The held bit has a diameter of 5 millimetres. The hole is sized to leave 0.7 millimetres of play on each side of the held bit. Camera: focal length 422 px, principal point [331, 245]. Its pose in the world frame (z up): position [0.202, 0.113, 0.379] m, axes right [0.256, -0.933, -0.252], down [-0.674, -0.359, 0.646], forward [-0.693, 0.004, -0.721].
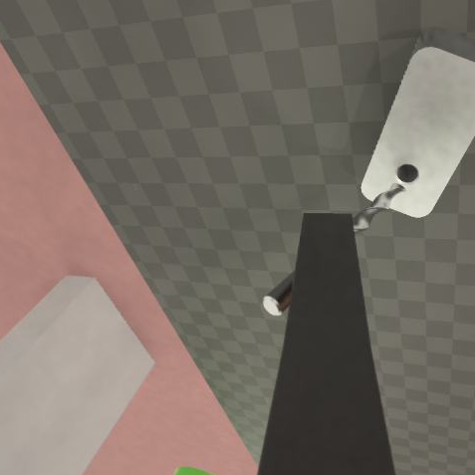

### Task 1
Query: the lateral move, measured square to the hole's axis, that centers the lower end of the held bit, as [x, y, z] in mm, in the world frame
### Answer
[3.5, -0.8, 0.0]
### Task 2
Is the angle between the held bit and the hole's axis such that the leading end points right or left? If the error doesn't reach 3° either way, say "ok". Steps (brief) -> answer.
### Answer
Leading end at [399, 187]
50 mm back along its center line: [303, 276]
If it were straight, that would be at [368, 311]
The difference has a component of 70.9 px left
At about 4.47 px/mm, that's 70.9 / 4.47 = 15.9 mm
Its back end leans asin(15.9 / 50) = 19° that way, so its leading end points right
Answer: right
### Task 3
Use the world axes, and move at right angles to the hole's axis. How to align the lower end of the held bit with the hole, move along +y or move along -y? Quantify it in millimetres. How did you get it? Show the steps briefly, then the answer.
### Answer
Move right ≈ 1.4 mm, along [0.18, -0.98, 0.00]
Move farther from the camera ≈ -3.3 mm, along [-0.98, -0.18, 0.00]
y: 1.4 × -0.98 + -3.3 × -0.18 = -0.8 mm
Answer: -y, 0.8 mm
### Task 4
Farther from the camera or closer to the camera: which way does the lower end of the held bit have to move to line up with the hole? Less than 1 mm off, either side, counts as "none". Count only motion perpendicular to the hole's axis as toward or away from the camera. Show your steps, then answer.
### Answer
Leading end at [399, 187], hole at [406, 174]
Gap along the axis ≈ 2.8 mm
Pushed straight in, it lands at [400, 182]
Its miss has a component of 9.2 px farther from the camera
Scale that way ≈ 2.79 px/mm
Offset = 9.2 / 2.79 = 3.3 mm
Answer: closer
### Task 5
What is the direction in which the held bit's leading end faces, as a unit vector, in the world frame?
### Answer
[0.00, -0.32, -0.95]
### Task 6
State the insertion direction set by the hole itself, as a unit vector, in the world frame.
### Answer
[0.00, 0.00, -1.00]
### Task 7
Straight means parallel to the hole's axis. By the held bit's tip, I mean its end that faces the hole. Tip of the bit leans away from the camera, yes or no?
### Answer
Yes
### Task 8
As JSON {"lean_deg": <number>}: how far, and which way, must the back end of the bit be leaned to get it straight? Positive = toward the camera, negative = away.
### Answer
{"lean_deg": -3}
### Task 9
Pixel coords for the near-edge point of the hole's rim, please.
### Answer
[409, 165]
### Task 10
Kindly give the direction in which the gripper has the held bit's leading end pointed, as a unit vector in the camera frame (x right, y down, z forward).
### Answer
[0.54, -0.50, 0.68]
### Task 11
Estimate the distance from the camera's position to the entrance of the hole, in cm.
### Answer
13.3 cm
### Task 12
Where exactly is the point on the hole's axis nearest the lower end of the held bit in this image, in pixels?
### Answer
[405, 179]
